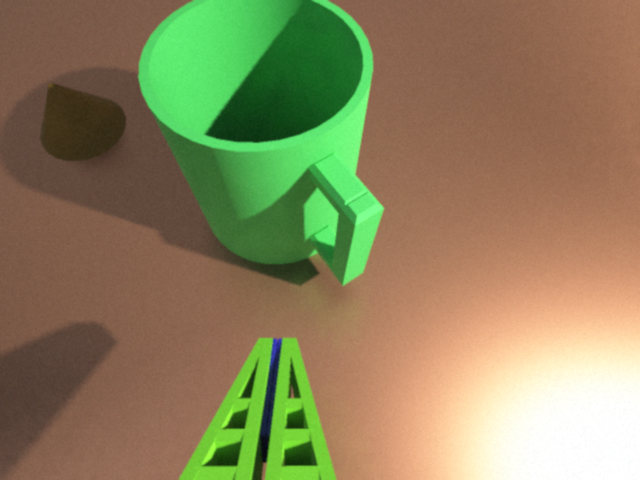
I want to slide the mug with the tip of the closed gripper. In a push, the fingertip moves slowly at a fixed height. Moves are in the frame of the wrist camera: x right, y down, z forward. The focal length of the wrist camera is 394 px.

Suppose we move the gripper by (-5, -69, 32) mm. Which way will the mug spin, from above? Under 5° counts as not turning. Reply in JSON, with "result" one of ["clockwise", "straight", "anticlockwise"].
{"result": "straight"}

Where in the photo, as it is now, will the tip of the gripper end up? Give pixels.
(272, 141)

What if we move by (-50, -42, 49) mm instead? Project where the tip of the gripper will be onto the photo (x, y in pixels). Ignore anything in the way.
(169, 216)

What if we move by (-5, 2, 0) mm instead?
(259, 356)

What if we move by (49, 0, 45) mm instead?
(411, 319)

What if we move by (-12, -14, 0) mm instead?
(238, 301)

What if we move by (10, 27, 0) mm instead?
(313, 443)

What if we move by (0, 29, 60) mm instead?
(292, 378)

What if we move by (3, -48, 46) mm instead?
(297, 199)
